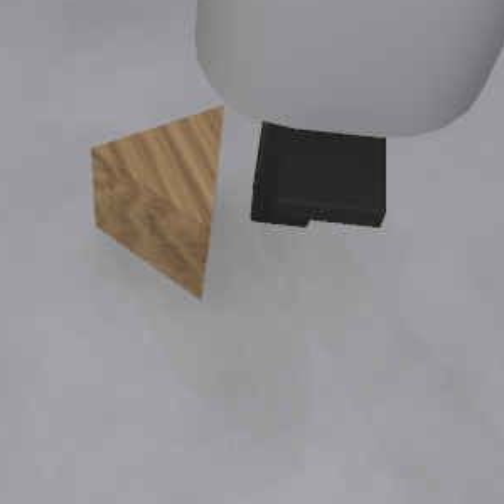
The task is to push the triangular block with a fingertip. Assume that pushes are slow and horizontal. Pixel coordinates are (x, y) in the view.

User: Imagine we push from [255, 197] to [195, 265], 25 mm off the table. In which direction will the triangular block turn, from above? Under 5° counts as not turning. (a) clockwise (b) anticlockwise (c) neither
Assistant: a
